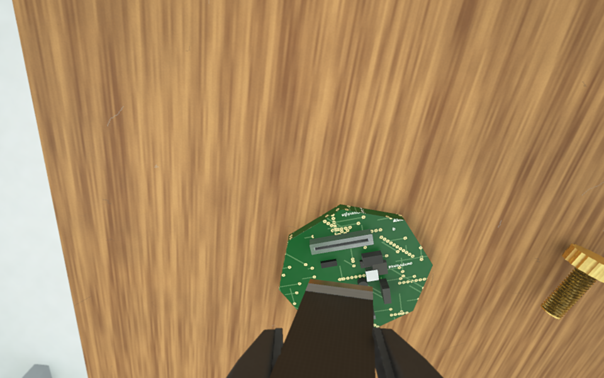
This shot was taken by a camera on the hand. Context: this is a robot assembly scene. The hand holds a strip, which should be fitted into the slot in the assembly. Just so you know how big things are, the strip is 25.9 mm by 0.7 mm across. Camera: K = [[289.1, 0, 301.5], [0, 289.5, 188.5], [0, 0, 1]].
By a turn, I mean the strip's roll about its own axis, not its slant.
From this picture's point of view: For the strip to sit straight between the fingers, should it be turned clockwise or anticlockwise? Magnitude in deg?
anticlockwise, 2 deg
